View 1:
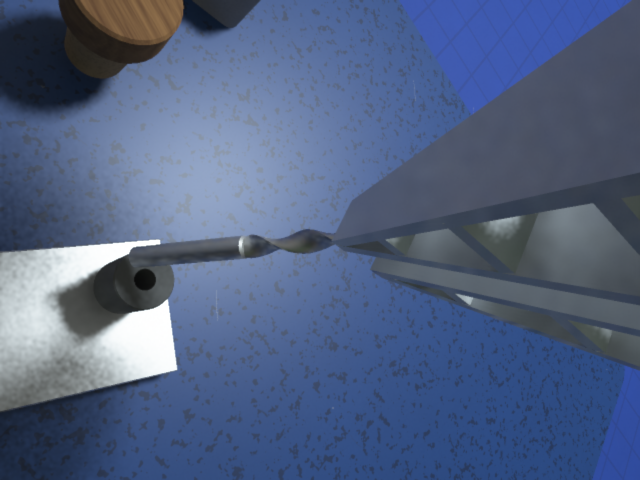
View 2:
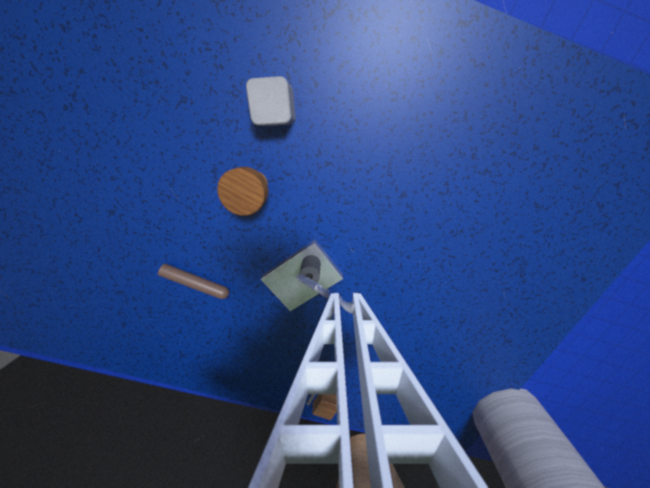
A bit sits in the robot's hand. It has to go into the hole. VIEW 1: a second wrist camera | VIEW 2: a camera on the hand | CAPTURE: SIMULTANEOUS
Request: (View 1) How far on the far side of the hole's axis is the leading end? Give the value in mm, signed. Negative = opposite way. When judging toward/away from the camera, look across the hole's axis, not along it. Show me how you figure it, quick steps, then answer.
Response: View 1: leading end at (134, 257), hole at (145, 279)
View 2: leading end at (300, 277), hole at (309, 276)
Let g be the gap along the axis, d the offset away from view 1's camera, and s the offset downward in view 1
s ≈ -6.9 mm
In view 1 it looks -0.9 mm out along the axis: 0.31 g + 0.95 d + 0.07 s = -0.9
In view 2 it looks 1.9 mm out along the axis: 0.5 g - 0.74 d + 0.44 s = 1.9
Solving: g = 6.2 mm, d = -2.5 mm
=> -2.5

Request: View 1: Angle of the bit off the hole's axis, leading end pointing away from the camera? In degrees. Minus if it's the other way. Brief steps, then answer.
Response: Leading end at (134, 257)
50 mm back along its center line: (302, 241)
If it were straight, that would be at (210, 224)
The difference has a component of 97.4 px away from the camera
At about 3.97 px/mm, that's 97.4 / 3.97 = 24.5 mm
Its rear end leans asin(24.5 / 50) = 29° that way, so its leading end points towards the camera
=> -29

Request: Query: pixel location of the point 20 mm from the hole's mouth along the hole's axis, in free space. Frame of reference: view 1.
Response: (169, 272)

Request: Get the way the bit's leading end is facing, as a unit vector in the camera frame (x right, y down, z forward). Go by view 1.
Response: [-0.93, 0.08, 0.37]

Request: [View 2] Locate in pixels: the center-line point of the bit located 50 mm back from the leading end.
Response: (329, 294)

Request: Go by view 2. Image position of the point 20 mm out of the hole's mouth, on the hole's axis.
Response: (307, 289)

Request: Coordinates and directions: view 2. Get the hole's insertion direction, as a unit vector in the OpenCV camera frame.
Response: [0.02, -0.38, 0.92]

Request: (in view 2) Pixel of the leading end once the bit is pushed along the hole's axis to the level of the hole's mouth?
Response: (300, 273)

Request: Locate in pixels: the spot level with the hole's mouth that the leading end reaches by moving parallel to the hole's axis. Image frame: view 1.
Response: (127, 260)

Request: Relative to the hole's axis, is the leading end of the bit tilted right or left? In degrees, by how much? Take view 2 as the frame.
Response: Left, 25 degrees

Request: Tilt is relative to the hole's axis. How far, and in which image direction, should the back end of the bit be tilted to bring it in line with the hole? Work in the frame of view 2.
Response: 25° to the left
